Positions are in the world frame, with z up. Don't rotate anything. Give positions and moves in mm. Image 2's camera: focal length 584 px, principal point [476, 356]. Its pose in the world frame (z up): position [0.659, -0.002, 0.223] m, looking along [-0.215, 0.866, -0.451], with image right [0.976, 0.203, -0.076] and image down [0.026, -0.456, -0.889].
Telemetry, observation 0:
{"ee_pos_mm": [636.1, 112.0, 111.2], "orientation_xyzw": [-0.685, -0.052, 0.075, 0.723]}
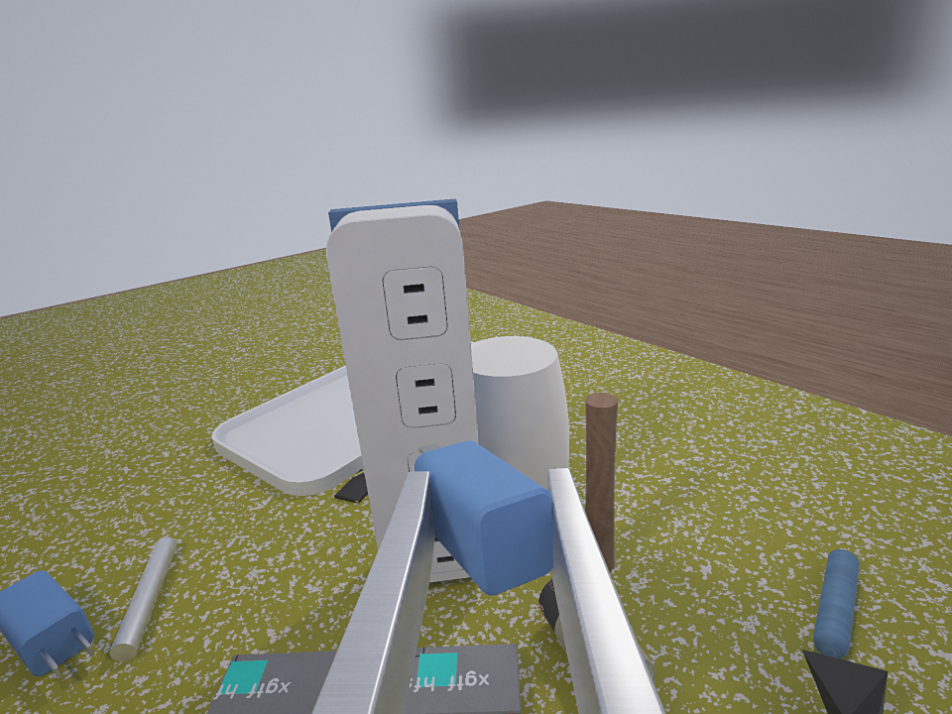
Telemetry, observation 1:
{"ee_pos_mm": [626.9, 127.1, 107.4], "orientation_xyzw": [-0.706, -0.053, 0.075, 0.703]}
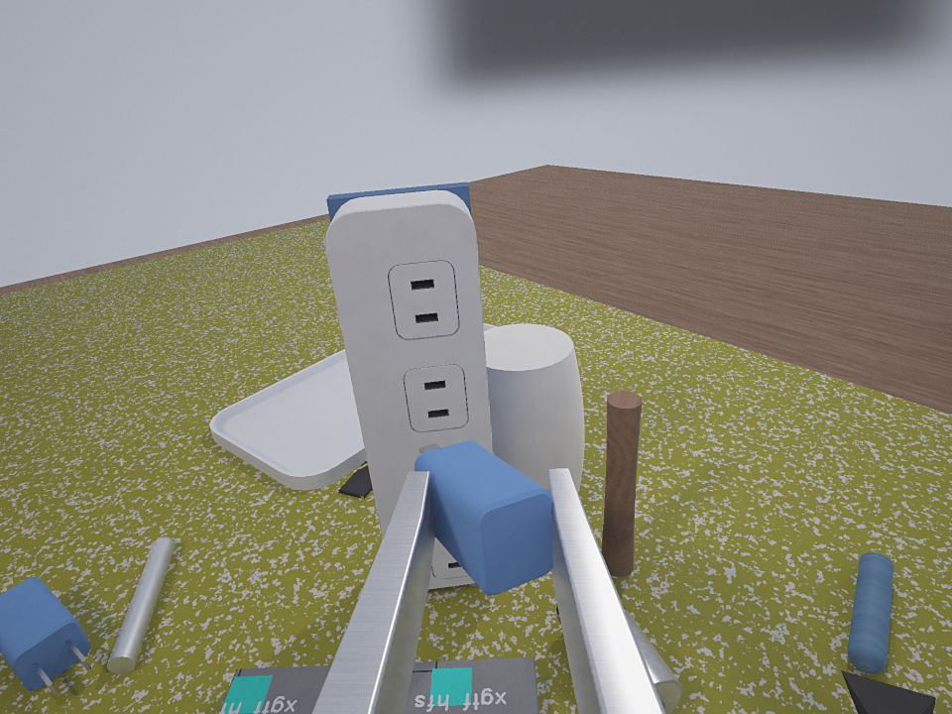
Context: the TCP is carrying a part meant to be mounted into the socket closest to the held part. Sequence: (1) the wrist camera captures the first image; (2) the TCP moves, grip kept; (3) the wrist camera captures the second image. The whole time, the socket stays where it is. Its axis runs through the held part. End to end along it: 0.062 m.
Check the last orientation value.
[-0.706, -0.053, 0.075, 0.703]
